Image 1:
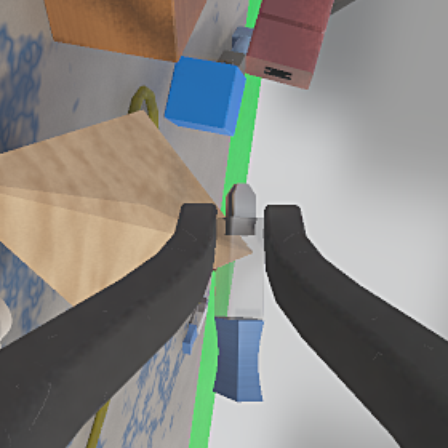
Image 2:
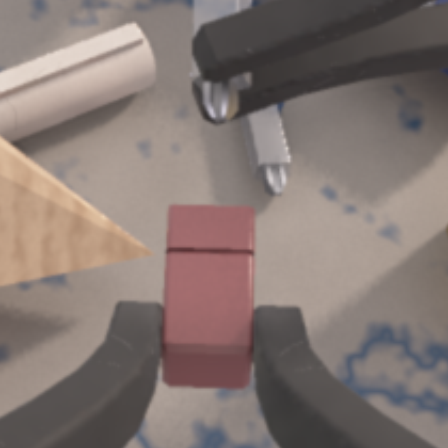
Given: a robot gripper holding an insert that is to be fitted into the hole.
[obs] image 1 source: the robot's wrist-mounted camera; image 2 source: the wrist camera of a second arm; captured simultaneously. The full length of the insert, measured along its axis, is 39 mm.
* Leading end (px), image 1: (241, 183)
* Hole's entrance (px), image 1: (277, 73)
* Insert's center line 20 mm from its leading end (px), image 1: (238, 291)
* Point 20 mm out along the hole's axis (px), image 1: (249, 174)
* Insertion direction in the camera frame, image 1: [0.27, -0.96, 0.06]
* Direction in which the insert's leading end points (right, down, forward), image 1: [0.02, -1.00, 0.06]
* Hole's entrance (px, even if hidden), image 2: (210, 229)
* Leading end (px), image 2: (220, 119)
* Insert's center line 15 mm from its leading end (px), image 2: (221, 35)
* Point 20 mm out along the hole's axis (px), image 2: (214, 126)
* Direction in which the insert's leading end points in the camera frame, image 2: [-0.02, 0.97, -0.24]
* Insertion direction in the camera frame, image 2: [-0.04, 0.88, -0.48]
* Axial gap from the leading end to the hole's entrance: 22.3 mm
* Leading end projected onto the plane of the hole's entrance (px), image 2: (217, 233)
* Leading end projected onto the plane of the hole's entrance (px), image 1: (273, 70)
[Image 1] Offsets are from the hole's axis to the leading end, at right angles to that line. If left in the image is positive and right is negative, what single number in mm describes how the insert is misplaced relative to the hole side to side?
+1.0 mm
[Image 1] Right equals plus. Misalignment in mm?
-1.0 mm
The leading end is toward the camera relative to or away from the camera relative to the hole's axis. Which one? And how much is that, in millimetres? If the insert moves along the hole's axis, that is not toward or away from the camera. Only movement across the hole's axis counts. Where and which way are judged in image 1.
Toward, 1.0 mm
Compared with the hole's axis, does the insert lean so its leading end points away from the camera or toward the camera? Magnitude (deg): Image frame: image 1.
Toward, 1°
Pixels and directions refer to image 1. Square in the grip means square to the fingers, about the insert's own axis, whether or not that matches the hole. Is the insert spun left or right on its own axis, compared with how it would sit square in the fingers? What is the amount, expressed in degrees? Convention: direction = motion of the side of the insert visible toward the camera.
Right, 22°
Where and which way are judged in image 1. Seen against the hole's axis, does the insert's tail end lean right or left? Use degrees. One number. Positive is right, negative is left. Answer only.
14
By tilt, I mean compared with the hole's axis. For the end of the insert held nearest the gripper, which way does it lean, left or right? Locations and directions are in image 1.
right
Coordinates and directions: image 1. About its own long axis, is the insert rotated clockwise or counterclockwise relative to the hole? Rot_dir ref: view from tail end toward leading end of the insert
Clockwise
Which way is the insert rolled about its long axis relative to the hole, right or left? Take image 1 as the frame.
Right
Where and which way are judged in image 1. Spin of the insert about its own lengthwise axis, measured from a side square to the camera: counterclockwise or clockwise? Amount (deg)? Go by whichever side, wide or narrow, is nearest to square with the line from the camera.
Can't tell exactly from this view: probably between 37° clockwise and 4° clockwise. I'd look again from closer, or from another side.
